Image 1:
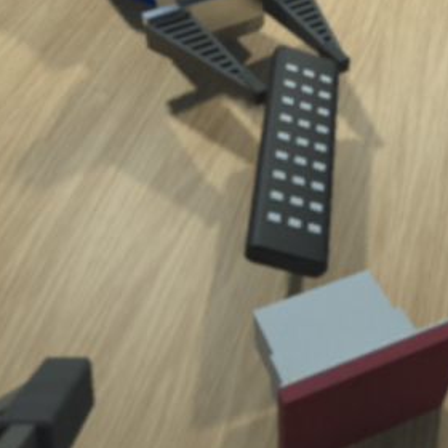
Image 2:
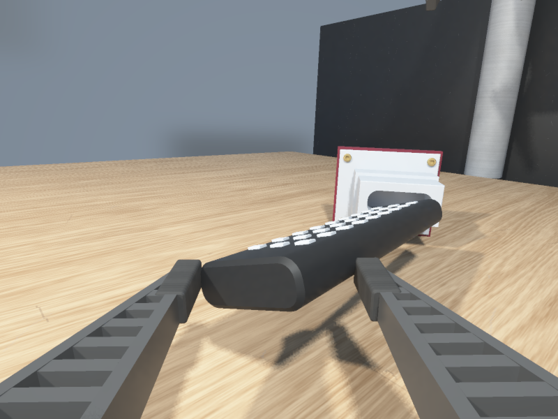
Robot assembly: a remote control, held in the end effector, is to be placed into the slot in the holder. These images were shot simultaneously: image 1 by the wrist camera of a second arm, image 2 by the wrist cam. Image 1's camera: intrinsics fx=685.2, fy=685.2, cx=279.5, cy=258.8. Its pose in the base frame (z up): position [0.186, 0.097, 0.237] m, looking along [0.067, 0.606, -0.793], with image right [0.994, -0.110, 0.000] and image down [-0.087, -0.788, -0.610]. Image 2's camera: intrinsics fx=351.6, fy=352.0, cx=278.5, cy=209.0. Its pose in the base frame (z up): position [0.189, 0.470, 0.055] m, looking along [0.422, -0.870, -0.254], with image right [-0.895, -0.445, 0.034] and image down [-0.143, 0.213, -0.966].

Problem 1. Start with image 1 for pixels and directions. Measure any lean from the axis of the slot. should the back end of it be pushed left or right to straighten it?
left

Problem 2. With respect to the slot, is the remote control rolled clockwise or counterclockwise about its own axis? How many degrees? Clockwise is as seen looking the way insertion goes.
18 degrees counterclockwise

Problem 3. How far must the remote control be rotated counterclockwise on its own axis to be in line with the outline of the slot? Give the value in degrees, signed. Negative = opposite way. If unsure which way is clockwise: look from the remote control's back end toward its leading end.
-18

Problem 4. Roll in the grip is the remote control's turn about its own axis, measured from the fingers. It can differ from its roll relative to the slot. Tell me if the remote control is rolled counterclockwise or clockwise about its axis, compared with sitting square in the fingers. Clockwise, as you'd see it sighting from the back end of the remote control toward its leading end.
counterclockwise

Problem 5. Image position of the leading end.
(285, 264)

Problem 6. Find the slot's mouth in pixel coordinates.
(310, 308)

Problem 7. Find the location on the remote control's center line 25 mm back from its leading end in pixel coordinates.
(290, 218)

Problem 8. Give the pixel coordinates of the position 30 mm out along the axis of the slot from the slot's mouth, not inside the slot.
(280, 254)

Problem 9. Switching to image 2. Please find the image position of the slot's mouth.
(399, 204)

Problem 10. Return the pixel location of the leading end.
(407, 214)

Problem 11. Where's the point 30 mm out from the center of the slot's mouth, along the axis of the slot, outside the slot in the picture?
(408, 217)

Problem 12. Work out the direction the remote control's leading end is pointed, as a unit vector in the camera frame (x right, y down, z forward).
[0.61, -0.13, 0.78]

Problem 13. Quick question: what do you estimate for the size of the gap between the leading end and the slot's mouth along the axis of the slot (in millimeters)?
24

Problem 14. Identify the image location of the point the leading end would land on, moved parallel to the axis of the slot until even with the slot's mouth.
(399, 204)

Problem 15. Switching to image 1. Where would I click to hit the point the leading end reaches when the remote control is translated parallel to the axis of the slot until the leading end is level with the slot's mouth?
(310, 308)

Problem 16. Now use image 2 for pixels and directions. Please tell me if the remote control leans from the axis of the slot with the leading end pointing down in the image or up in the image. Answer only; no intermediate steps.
down

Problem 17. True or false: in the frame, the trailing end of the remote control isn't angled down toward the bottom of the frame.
True

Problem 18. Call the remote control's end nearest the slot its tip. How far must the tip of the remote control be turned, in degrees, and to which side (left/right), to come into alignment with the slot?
28 degrees, left

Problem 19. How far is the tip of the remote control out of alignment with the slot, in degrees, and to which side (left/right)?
28 degrees, right
